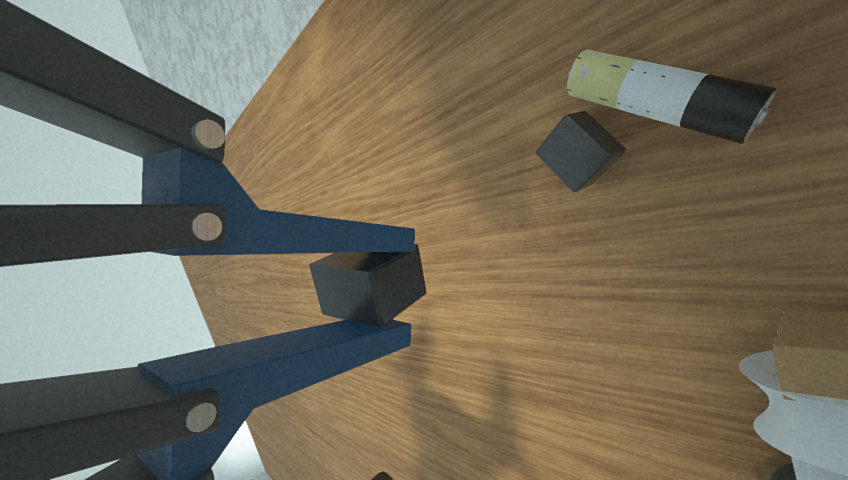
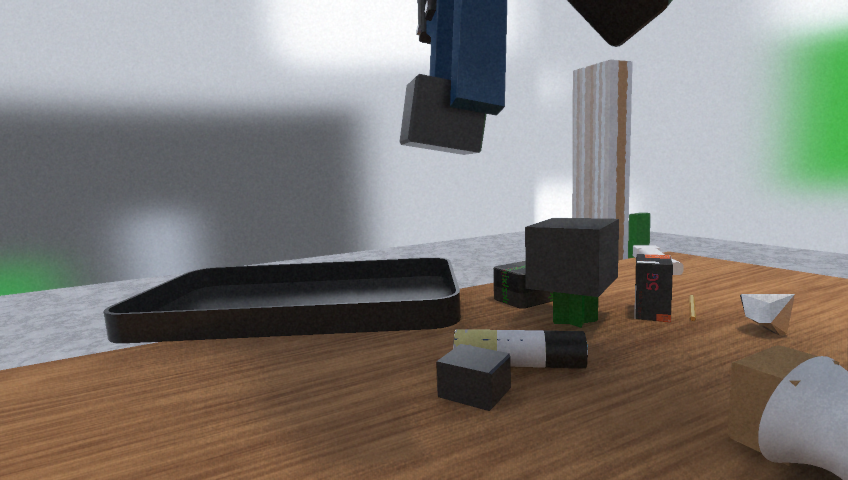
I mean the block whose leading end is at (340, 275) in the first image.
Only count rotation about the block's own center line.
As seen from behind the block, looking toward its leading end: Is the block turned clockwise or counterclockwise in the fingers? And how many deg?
counterclockwise, 19°
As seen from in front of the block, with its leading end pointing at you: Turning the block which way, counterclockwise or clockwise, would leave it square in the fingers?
counterclockwise
